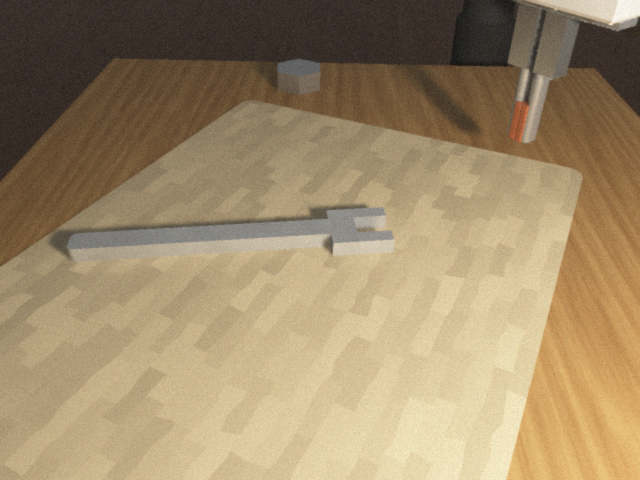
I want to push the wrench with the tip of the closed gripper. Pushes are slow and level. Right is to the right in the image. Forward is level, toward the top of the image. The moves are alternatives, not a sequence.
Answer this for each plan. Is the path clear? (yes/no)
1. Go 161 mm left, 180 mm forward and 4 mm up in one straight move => yes
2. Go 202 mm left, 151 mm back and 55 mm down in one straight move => no
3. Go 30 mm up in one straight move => yes
